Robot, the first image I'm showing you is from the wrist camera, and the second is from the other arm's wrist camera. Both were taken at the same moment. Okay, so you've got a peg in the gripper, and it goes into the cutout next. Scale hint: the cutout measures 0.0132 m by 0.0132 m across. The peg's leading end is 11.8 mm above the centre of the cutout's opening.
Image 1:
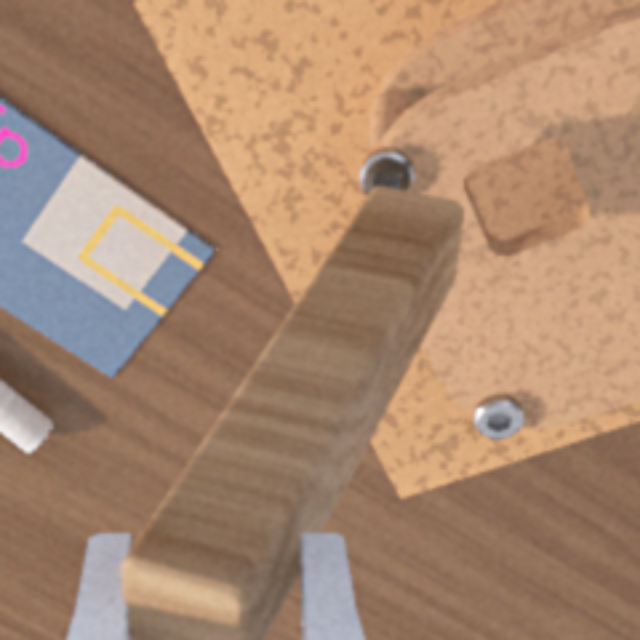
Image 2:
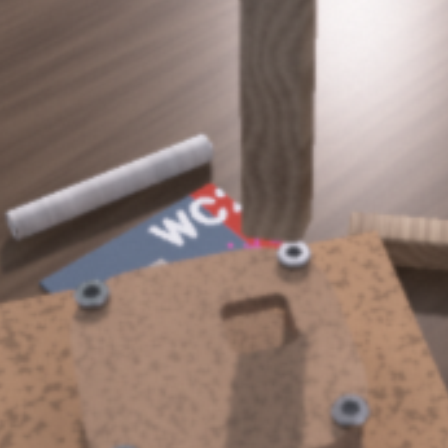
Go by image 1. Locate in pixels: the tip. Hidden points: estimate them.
(414, 235)
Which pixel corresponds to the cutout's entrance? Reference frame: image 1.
(526, 199)
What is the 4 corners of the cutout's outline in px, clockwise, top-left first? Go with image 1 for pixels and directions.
(458, 175), (560, 132), (594, 223), (495, 261)
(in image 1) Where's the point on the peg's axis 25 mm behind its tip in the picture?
(348, 346)
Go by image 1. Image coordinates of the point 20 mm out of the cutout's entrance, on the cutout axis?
(536, 279)
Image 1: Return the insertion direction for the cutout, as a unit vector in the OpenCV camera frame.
[0.11, -0.67, 0.73]
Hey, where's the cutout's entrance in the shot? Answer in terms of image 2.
(259, 322)
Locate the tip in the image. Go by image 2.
(277, 228)
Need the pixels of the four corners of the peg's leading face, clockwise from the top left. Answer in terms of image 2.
(257, 212), (310, 218), (297, 244), (243, 237)
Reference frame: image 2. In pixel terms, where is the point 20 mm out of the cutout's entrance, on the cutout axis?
(254, 249)
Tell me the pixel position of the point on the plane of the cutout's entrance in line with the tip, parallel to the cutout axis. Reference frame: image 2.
(278, 270)
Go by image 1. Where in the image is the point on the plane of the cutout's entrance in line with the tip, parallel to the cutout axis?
(415, 190)
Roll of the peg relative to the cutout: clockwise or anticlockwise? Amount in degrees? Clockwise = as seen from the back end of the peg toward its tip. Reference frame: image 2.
clockwise, 28°
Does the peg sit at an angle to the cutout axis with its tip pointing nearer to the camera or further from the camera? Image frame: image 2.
nearer
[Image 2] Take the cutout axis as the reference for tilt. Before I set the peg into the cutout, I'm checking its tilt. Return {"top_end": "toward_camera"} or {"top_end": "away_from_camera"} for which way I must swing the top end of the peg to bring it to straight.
{"top_end": "toward_camera"}
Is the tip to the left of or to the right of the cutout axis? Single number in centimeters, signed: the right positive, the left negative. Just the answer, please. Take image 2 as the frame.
0.43
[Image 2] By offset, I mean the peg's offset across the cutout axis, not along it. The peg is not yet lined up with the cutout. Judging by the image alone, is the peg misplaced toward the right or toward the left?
Toward the right
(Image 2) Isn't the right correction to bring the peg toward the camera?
Yes
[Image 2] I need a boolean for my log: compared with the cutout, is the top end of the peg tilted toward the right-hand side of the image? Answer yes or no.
yes
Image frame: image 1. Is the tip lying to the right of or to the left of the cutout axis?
left
